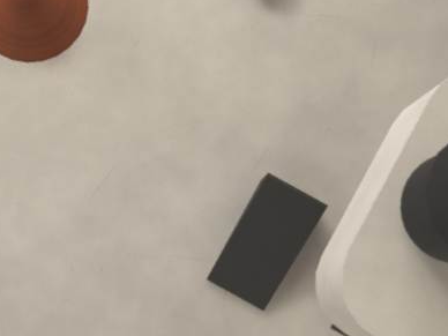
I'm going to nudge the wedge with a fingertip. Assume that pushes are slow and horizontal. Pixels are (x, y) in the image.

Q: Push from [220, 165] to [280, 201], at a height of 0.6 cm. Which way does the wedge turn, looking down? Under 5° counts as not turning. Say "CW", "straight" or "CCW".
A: CW

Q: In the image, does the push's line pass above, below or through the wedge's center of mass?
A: Above it

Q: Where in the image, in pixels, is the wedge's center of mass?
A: [272, 229]

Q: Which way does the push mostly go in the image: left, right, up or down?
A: right
